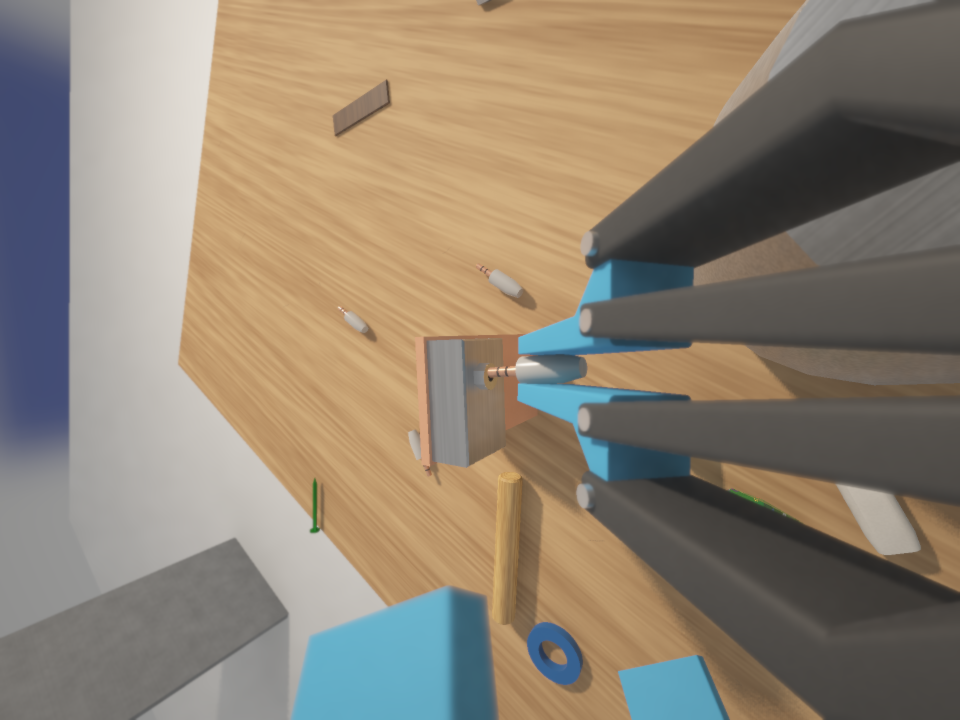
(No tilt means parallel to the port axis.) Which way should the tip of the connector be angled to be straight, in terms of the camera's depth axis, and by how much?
Toward the camera, 6.6°
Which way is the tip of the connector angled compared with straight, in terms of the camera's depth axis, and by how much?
Away from the camera, 6.6°
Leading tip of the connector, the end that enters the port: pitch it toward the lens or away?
Toward the lens
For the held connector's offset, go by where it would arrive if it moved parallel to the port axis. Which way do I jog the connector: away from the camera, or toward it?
away
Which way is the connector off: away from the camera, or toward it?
toward
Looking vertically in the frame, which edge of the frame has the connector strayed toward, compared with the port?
The top edge
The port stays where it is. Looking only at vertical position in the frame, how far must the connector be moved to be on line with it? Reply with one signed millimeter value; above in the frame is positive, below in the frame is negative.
-1.4 mm
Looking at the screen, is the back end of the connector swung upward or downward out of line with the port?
upward
